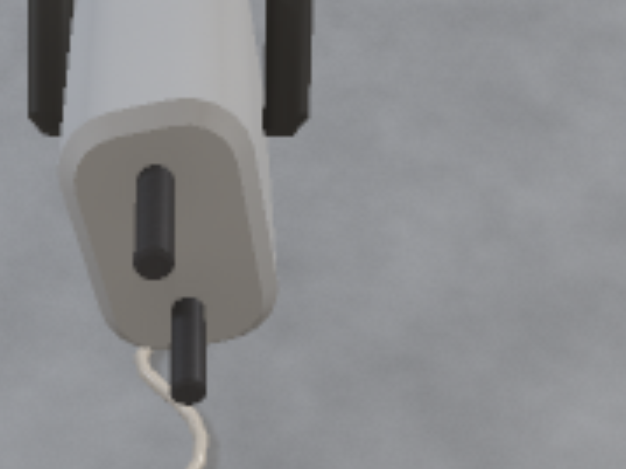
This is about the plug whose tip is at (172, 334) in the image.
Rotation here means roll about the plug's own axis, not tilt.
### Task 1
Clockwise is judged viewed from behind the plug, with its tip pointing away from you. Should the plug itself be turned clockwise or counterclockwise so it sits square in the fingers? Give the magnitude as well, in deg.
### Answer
counterclockwise, 13°
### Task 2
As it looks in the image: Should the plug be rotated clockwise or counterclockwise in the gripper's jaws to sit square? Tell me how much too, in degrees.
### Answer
clockwise, 13°
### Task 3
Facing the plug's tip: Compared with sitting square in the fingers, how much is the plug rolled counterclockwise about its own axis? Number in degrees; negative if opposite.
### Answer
13
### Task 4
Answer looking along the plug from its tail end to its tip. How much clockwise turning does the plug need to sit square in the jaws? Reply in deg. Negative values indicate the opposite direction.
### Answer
-13
